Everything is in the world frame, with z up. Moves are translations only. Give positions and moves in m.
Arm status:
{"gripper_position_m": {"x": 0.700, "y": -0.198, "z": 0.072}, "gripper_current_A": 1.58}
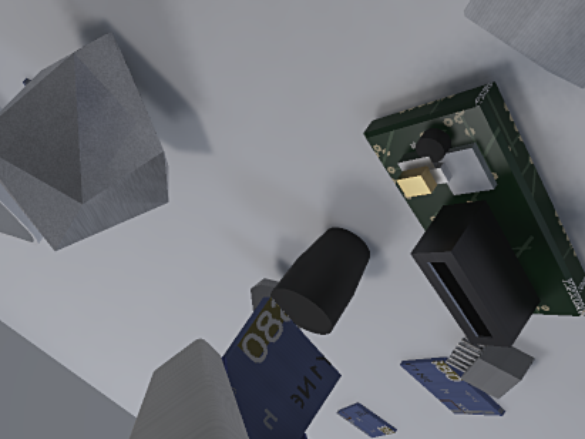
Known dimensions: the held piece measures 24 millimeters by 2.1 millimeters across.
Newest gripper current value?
1.58 A
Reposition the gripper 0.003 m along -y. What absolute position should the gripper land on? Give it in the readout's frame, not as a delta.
{"x": 0.700, "y": -0.201, "z": 0.072}
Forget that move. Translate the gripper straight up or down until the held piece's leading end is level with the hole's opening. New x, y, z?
{"x": 0.700, "y": -0.198, "z": 0.038}
